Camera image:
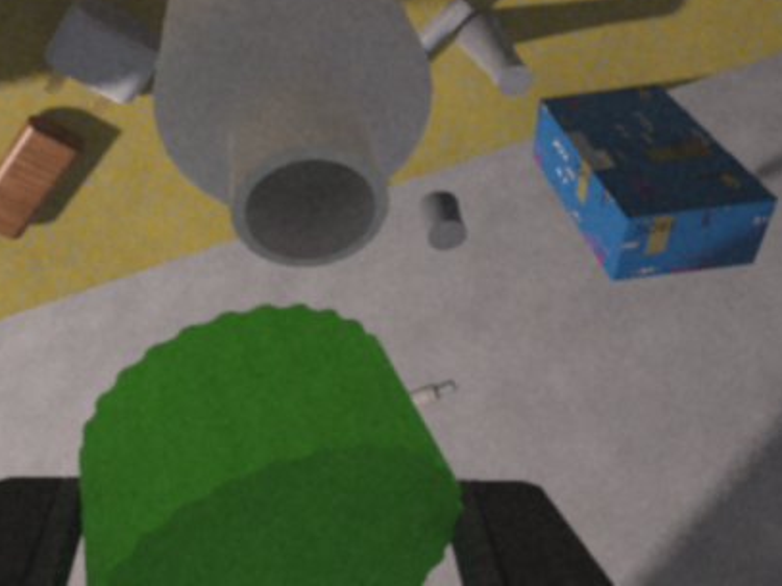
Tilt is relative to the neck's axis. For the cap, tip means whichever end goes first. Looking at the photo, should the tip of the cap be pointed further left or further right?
It should be pointed further right.

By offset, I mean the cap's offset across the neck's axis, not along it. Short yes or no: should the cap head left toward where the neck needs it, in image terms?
No

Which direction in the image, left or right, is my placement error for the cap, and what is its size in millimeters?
Left, 10.2 mm

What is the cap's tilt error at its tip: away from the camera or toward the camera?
The tip is off by 3° away from the camera.

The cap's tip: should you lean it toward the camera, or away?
toward

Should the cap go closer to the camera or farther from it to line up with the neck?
Farther

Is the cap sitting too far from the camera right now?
No
